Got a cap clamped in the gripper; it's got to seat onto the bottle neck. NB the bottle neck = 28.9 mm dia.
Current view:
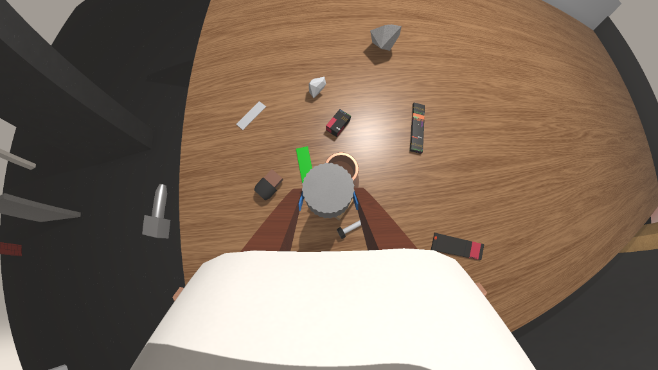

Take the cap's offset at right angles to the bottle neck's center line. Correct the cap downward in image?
No

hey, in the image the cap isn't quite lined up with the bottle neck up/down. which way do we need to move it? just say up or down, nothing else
up

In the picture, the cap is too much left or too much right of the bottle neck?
Too much left

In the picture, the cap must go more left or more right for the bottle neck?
More right

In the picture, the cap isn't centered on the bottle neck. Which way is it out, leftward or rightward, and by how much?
Leftward, 11.0 mm
